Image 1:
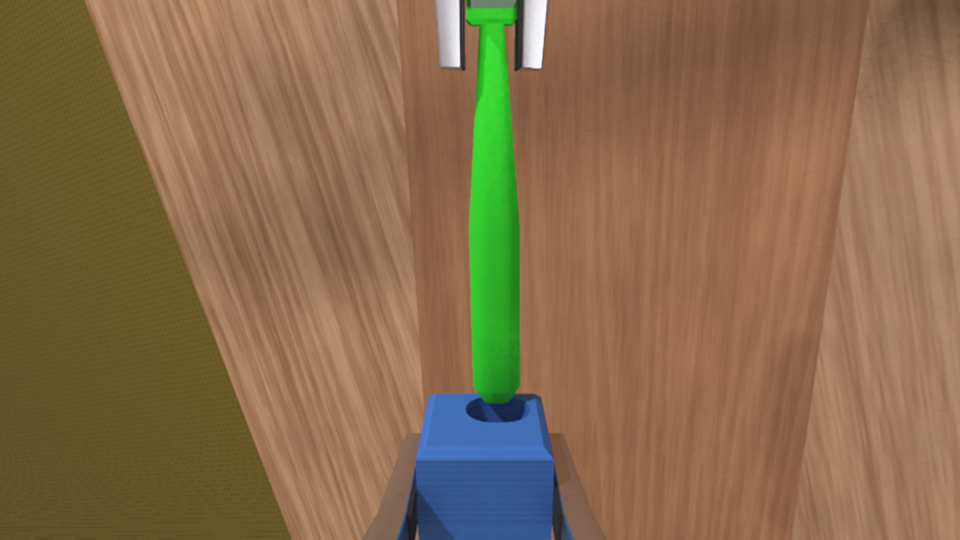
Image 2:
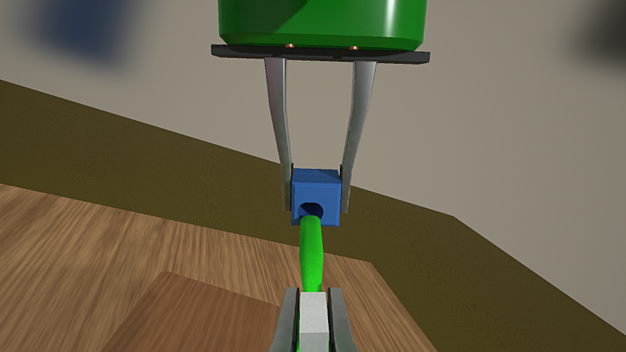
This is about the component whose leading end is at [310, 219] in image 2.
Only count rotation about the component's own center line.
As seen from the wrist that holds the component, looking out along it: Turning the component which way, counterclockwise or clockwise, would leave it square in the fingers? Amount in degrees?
0°
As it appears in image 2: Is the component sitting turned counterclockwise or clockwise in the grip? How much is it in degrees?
0°
